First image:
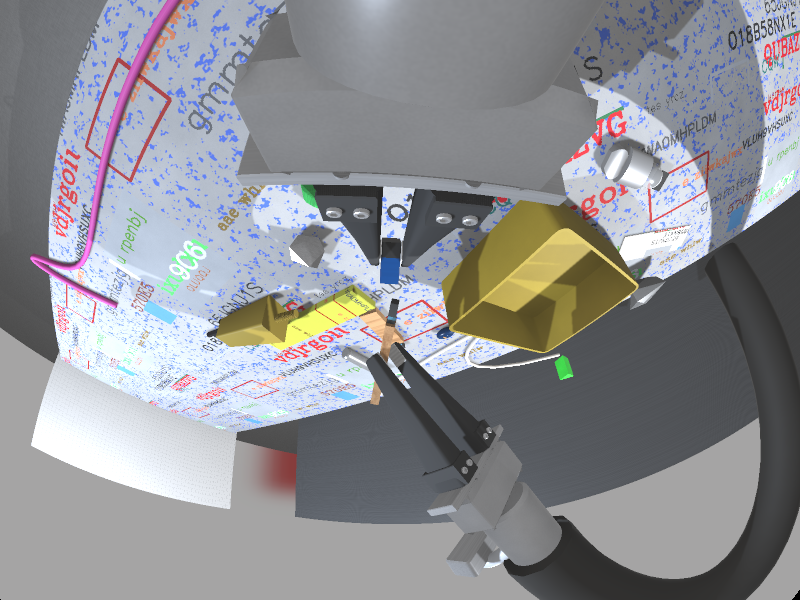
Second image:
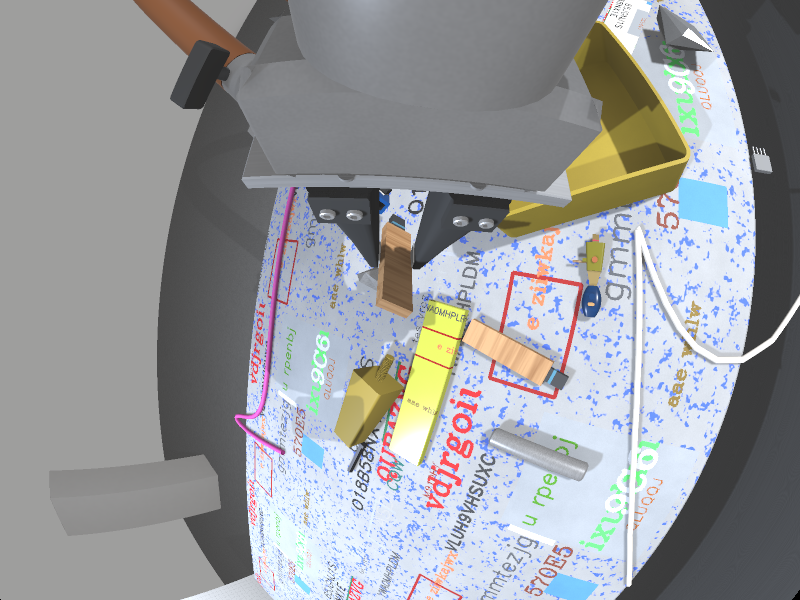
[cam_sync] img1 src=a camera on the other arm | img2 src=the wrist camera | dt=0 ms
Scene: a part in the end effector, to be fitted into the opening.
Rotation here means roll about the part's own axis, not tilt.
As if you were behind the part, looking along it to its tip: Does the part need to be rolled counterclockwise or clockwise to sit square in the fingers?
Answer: Counterclockwise

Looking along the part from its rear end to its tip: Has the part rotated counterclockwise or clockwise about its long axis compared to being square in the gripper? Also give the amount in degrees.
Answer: Clockwise, 29°

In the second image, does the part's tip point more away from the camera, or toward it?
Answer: Away
